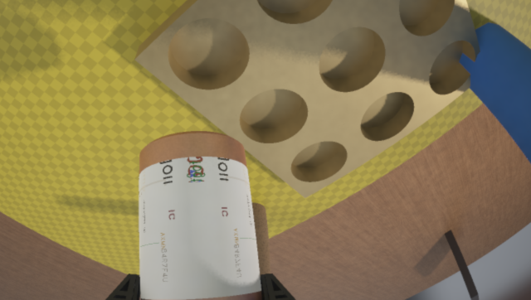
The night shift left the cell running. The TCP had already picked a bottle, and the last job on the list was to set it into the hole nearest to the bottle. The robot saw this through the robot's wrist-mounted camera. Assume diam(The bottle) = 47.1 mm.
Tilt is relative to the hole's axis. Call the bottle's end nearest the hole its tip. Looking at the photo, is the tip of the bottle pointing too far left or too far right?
It's pointing too far left.
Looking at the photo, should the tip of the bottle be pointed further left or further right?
It should be pointed further right.
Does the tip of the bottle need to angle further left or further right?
Further right
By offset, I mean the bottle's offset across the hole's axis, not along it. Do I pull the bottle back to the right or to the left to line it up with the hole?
right
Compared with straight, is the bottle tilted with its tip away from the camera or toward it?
It's tilted with its tip toward the camera.
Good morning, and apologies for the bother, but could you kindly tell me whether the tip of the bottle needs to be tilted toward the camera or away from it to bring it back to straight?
Away
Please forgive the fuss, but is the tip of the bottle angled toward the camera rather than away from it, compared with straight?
Yes
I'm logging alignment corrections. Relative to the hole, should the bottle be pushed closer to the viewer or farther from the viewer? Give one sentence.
It should be pushed closer to the viewer.
